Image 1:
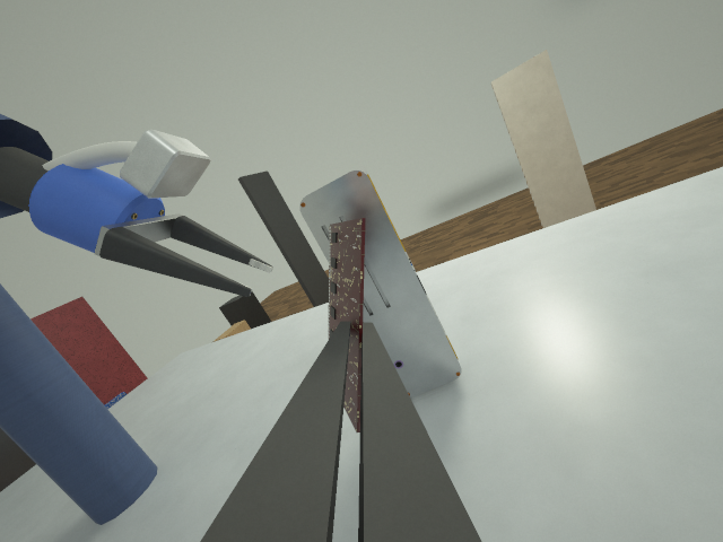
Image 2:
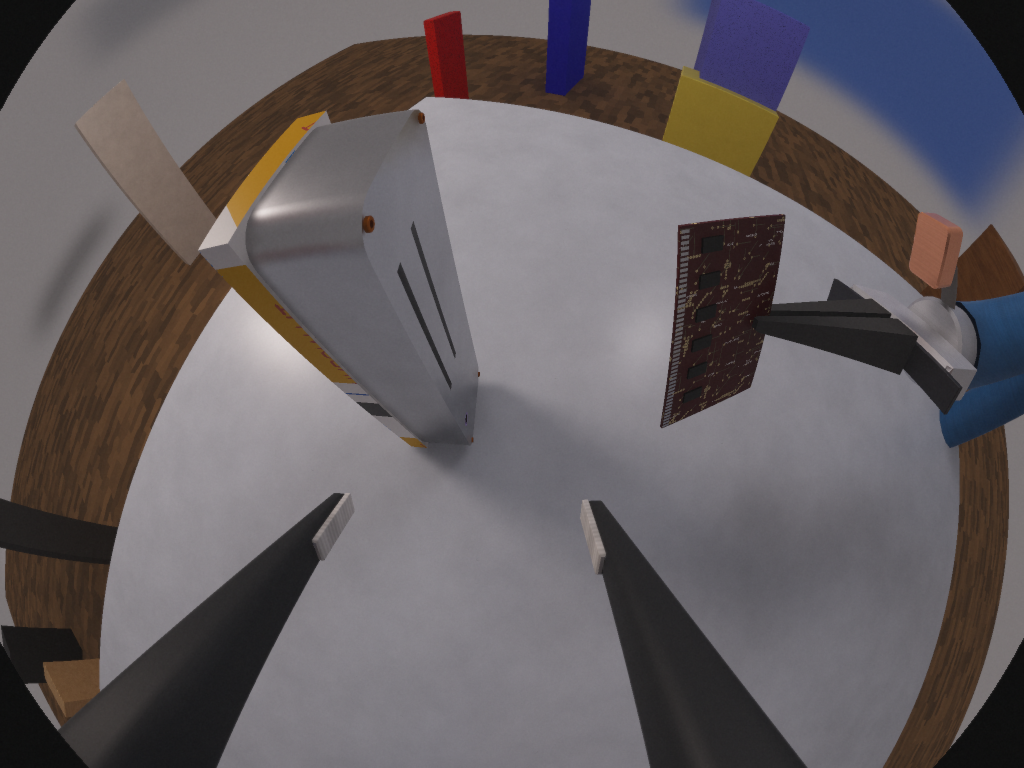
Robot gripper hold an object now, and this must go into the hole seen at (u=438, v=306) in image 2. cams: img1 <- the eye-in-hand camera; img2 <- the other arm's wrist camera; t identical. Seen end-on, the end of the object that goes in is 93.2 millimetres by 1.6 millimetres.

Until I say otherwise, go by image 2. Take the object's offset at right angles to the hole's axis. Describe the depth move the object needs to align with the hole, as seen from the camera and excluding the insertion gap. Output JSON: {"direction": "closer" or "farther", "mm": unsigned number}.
{"direction": "farther", "mm": 18.6}
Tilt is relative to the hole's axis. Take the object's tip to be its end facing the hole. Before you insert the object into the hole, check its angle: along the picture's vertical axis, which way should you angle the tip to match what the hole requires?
Up
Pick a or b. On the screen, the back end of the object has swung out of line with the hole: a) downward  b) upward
b
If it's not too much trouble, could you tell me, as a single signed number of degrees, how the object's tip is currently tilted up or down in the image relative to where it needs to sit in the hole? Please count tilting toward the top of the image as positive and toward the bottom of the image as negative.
-18°
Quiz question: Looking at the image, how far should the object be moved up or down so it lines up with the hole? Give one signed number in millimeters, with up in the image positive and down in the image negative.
+10.2 mm
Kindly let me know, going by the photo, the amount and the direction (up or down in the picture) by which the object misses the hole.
Down, 10.2 mm
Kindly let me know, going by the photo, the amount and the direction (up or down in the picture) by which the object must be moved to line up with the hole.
Up, 10.2 mm
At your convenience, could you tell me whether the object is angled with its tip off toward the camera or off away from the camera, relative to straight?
Toward
